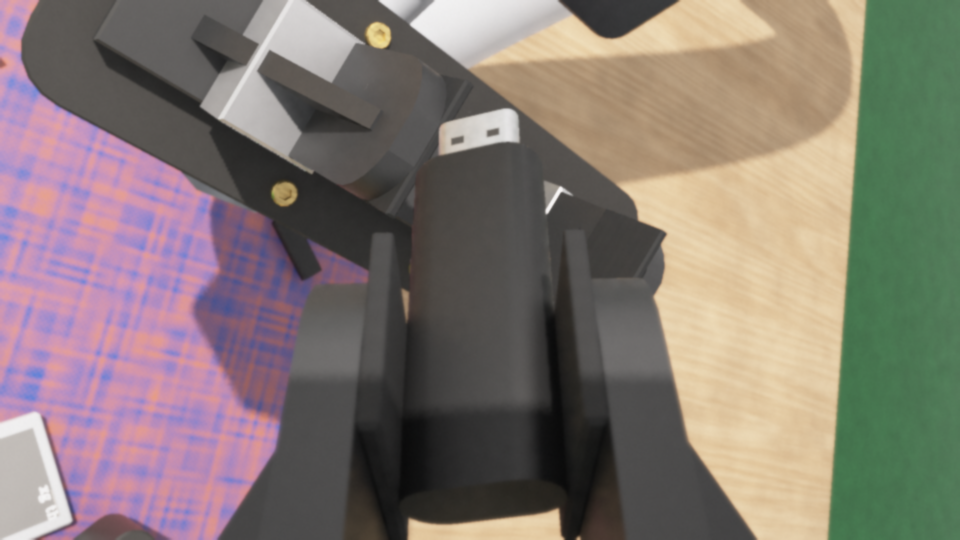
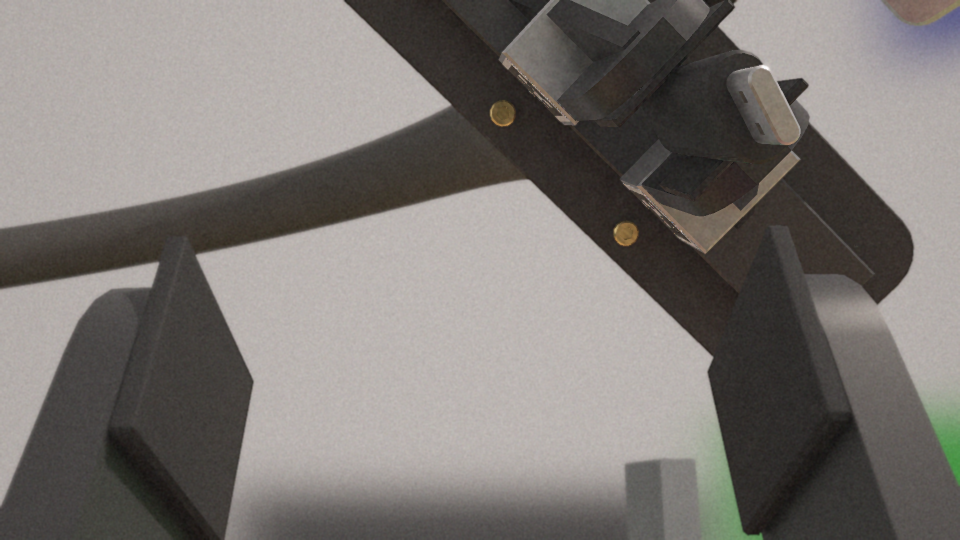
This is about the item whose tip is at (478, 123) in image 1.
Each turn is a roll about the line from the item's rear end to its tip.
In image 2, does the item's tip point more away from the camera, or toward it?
toward

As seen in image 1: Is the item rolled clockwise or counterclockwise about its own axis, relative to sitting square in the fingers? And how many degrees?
counterclockwise, 16 deg

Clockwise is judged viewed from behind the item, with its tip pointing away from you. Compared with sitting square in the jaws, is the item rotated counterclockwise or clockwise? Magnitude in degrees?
counterclockwise, 16 deg
